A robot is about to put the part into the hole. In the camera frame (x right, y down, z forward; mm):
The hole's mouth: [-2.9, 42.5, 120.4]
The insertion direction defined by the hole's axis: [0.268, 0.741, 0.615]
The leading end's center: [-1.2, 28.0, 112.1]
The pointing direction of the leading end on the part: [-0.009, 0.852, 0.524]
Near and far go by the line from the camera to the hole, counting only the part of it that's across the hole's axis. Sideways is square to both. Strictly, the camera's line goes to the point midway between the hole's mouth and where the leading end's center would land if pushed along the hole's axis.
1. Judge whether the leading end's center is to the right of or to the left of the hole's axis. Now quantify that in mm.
Right, 6.7 mm
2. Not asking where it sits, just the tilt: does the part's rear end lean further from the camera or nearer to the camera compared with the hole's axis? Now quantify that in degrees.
Further, 1°
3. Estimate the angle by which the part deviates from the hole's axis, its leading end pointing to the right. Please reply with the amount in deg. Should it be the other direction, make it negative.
-18
